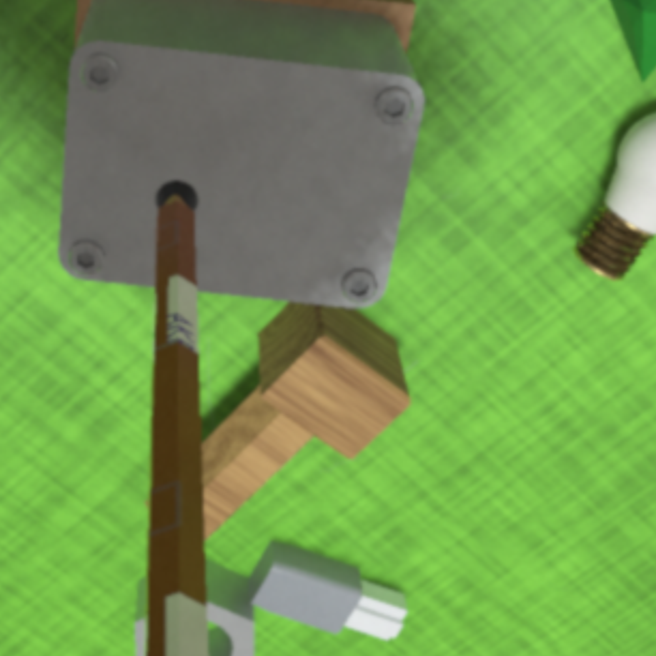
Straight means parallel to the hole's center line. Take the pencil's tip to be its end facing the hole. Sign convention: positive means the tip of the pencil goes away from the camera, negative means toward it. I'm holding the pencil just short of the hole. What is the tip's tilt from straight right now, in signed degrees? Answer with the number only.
-2
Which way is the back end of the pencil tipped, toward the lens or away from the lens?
Away from the lens
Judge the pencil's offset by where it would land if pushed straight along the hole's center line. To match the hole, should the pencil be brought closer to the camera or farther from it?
Farther
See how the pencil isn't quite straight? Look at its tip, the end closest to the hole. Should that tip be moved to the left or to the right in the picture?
Right
